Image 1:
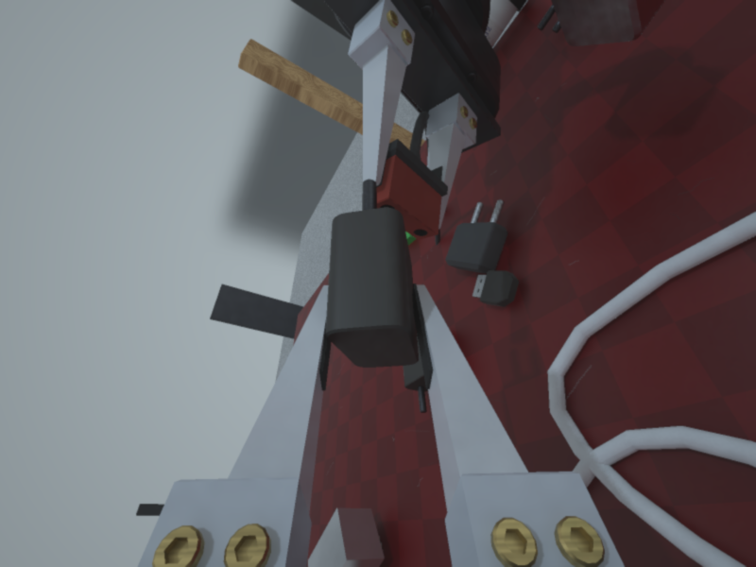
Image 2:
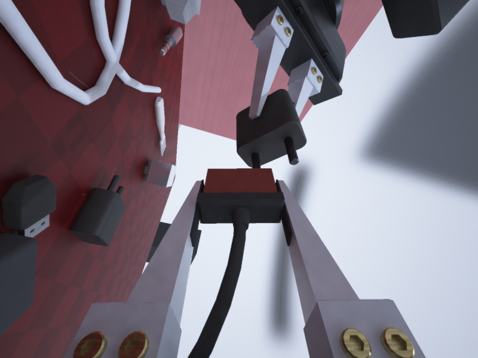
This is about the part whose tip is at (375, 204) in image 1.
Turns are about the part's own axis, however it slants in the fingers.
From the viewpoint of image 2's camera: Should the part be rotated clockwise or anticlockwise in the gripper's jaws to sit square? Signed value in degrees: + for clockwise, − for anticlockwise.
-12
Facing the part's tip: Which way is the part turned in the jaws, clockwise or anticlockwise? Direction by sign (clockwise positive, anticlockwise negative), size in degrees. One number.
12
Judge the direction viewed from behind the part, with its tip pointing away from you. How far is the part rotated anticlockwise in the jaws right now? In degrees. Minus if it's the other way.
12
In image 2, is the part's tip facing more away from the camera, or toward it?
toward
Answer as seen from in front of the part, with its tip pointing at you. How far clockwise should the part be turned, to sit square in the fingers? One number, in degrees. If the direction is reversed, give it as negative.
-12
